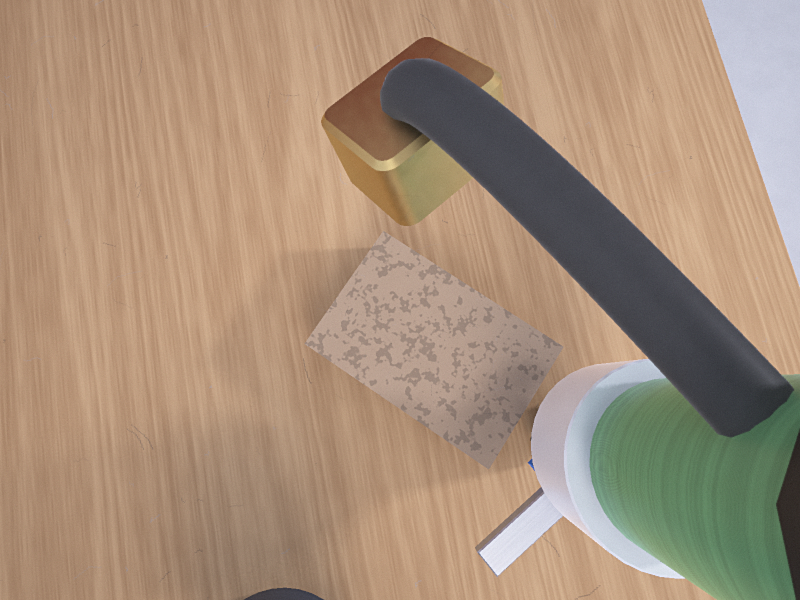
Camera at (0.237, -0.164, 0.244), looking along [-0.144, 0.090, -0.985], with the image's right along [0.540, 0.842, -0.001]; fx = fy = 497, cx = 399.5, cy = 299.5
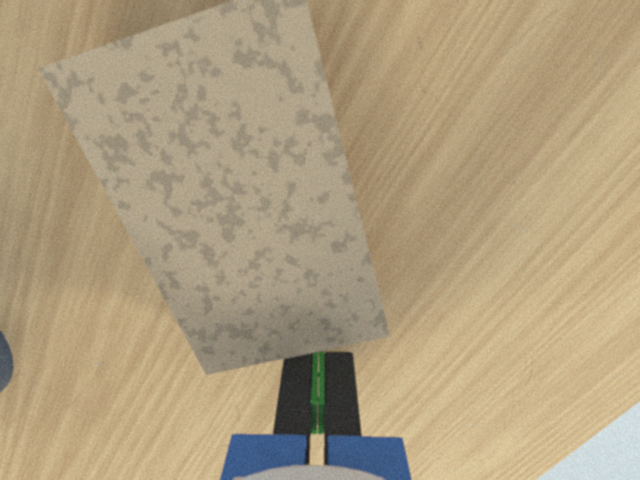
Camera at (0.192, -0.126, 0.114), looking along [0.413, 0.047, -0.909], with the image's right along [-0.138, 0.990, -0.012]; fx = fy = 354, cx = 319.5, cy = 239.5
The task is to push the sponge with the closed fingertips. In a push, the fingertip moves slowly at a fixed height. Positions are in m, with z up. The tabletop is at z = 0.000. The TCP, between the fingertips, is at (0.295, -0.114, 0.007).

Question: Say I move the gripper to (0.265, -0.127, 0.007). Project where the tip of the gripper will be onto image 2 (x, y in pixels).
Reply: (293, 298)

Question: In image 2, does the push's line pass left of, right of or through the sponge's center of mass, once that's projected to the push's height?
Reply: Through it

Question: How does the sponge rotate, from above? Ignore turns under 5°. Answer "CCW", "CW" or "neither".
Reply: neither

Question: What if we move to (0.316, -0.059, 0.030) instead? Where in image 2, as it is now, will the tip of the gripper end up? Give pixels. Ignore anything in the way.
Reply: (457, 470)

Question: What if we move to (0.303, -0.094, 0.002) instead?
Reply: (361, 376)

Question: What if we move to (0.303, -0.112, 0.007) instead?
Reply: (319, 381)

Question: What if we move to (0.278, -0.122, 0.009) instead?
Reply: (303, 332)

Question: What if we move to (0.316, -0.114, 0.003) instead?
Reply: (312, 395)
